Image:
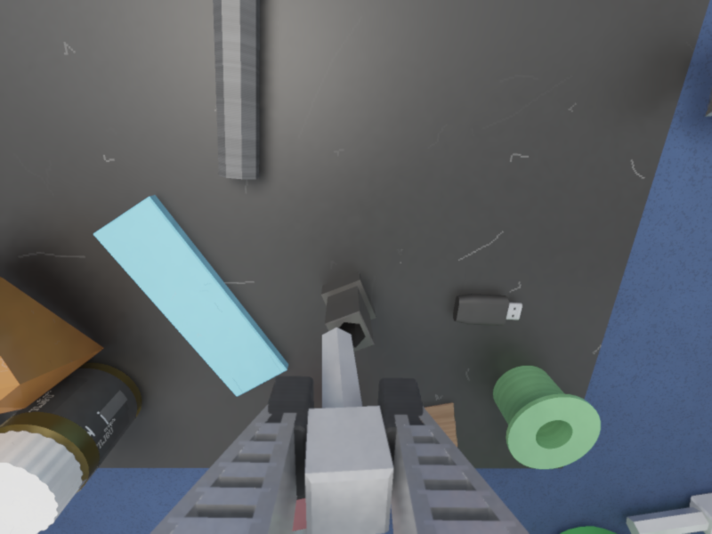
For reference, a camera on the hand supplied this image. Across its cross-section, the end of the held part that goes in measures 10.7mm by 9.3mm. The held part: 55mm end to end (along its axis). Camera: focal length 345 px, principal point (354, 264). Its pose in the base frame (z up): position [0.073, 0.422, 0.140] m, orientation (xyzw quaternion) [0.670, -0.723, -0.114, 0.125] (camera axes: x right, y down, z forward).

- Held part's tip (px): (336, 342)
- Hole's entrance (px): (349, 335)
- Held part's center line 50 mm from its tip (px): (347, 480)
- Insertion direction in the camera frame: [-0.03, -0.33, 0.94]
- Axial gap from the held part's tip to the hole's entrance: 0.0097 m
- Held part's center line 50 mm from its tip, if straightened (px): (331, 486)
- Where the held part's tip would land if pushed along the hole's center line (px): (337, 327)
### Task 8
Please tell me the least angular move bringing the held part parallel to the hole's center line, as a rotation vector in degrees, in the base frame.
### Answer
[-4, -1, 0]
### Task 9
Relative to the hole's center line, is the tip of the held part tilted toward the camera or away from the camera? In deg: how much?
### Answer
Away, 1.4°
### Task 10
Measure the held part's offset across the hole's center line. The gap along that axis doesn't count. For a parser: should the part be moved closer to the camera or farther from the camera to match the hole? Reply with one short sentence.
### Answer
It should be moved farther from the camera.
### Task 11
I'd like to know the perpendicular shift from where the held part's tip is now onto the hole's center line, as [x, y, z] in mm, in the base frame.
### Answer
[-3.6, -4.3, 0.0]
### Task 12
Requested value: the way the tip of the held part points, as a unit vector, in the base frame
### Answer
[-0.02, 0.06, -1.00]
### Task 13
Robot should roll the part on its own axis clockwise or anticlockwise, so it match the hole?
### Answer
anticlockwise
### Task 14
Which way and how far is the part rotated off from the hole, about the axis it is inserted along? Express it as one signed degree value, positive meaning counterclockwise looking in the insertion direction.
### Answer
-23.3°
